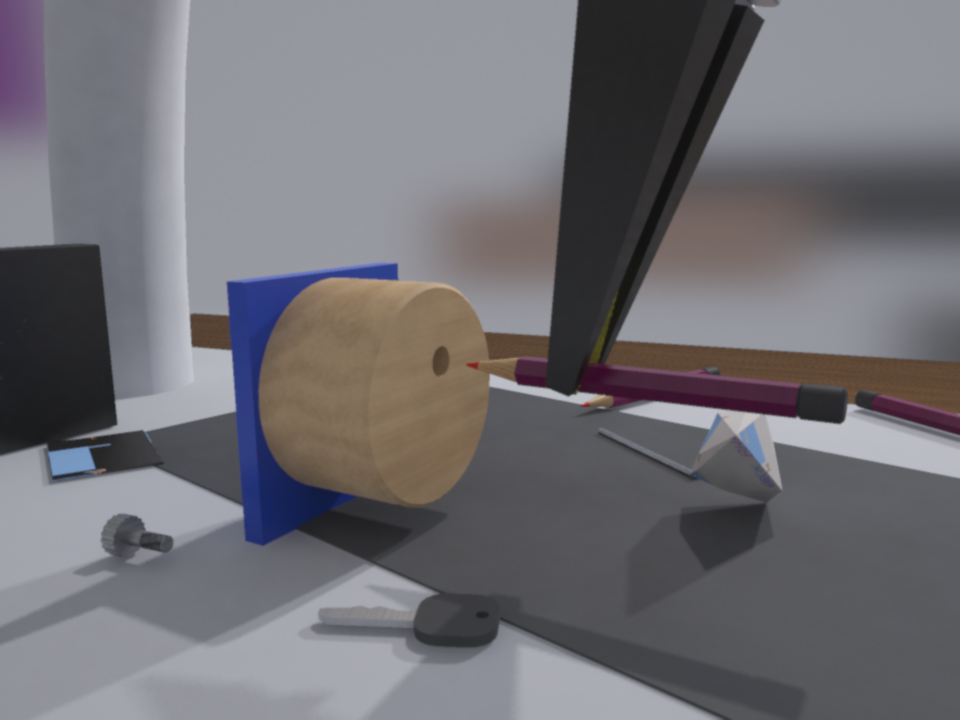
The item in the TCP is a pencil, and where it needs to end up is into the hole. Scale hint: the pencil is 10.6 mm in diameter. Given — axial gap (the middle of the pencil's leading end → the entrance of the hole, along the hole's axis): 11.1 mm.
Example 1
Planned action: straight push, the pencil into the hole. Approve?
Yes. It's lined up and straight, so push it straight in.
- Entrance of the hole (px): (441, 361)
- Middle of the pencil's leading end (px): (466, 364)
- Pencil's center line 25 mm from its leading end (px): (529, 371)
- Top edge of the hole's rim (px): (442, 346)
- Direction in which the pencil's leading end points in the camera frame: [-0.86, -0.09, 0.50]
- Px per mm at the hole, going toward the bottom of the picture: 2.7
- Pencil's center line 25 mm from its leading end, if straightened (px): (529, 371)
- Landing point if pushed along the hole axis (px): (440, 361)
